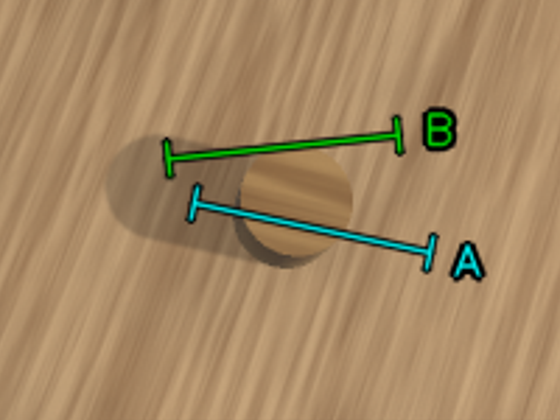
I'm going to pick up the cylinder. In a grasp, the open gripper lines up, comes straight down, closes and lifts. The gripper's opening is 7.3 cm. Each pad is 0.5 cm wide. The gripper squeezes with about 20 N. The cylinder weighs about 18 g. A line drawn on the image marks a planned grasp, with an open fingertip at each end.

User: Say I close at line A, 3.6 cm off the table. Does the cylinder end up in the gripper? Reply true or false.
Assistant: false
